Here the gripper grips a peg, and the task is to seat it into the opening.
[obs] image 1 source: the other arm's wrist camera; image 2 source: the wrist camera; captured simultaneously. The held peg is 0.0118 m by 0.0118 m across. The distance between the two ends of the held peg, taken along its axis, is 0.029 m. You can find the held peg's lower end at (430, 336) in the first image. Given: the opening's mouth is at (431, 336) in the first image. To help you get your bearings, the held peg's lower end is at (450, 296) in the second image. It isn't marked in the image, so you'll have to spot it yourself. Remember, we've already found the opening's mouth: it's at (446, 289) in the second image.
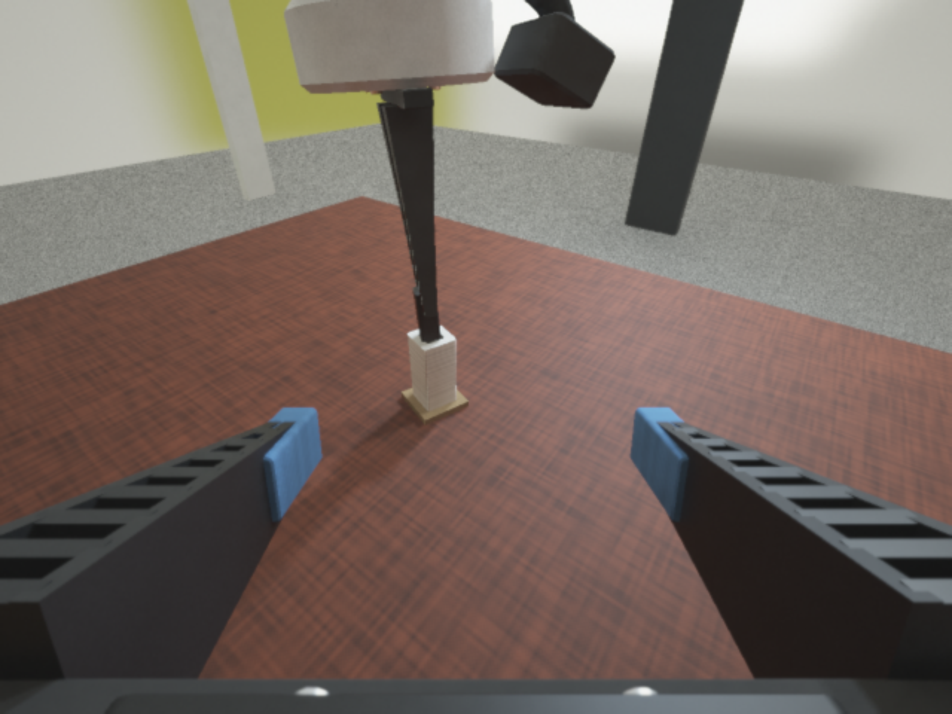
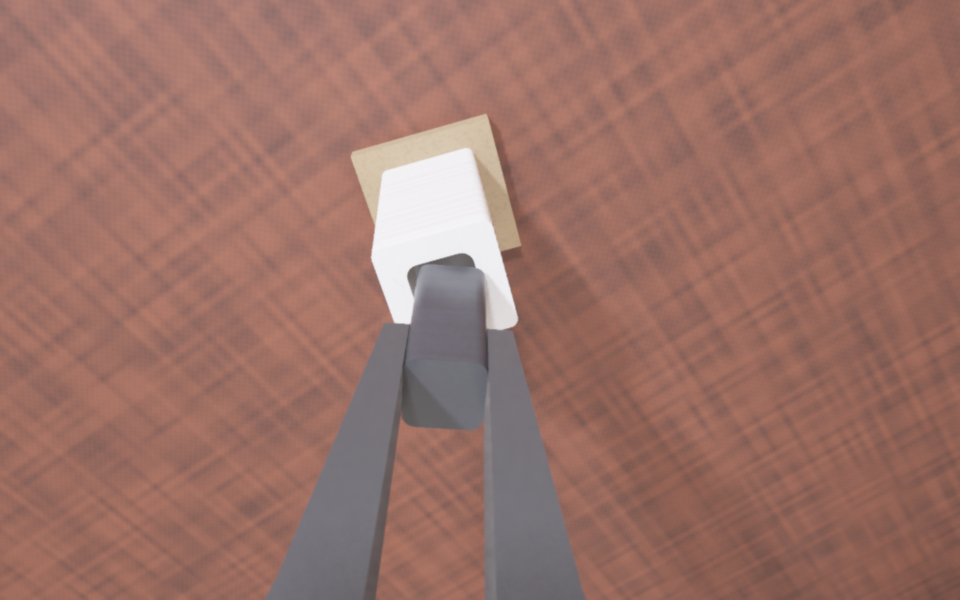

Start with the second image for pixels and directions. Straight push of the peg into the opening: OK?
Not yet. Tilt the peg's tail end 4 deg to the right and 2 deg nearer to the camera, pivoting on its tip. Roll it 19 deg anticlockwise, as seen from its tail end. Move the peg 0.001 m to the left and 0.001 m nearer to the camera. Then guide it straight in.
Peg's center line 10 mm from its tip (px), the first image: (428, 320)
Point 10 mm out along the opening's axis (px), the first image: (430, 321)
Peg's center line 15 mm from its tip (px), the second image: (447, 341)
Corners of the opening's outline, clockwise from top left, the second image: (403, 268), (470, 249), (488, 309), (423, 327)
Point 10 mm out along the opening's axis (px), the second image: (449, 315)
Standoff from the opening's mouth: 0.001 m
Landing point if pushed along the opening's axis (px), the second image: (450, 294)
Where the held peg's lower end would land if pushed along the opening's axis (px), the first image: (430, 337)
